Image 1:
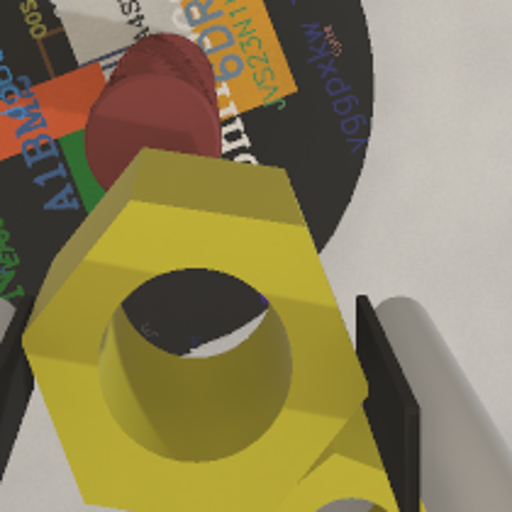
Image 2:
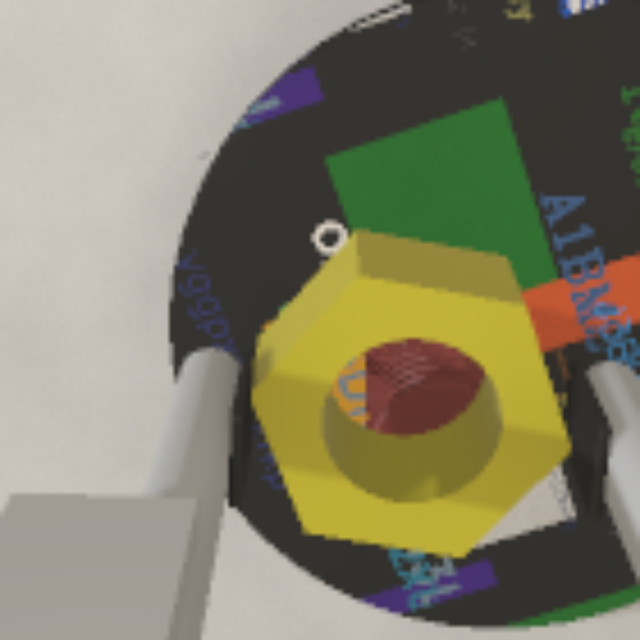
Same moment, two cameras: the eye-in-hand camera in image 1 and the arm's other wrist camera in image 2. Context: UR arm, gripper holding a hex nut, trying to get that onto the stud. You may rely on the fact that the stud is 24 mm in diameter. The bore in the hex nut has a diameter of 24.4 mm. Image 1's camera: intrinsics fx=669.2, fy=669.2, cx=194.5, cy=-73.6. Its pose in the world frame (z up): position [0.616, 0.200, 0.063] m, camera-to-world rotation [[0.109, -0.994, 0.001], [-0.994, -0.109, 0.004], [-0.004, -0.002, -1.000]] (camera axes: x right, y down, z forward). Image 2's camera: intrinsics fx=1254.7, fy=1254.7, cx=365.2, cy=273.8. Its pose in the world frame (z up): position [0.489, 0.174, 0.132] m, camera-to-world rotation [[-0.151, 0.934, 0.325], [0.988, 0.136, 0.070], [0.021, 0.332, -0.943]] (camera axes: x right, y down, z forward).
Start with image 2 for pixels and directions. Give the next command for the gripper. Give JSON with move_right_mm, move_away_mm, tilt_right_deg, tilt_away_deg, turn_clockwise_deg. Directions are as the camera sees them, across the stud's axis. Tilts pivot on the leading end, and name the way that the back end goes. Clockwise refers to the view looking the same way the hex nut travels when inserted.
{"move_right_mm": 3.6, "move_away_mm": 19.6, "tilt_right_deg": 0, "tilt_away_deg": 0, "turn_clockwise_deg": 0}

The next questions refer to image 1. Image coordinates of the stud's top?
[151, 143]

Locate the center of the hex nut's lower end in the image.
[195, 279]

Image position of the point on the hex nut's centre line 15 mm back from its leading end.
[195, 338]

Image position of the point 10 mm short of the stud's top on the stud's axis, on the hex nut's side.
[147, 164]

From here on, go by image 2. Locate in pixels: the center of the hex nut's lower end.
[405, 362]

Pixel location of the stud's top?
[441, 449]

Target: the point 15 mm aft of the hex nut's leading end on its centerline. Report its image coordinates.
[410, 405]

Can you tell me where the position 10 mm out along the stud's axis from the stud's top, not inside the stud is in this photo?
[446, 479]

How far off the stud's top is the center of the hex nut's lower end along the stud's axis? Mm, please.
8.2 mm

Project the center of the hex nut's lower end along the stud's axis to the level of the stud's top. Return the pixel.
[402, 341]

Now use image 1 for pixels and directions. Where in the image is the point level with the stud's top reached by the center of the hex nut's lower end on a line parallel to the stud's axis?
[195, 253]
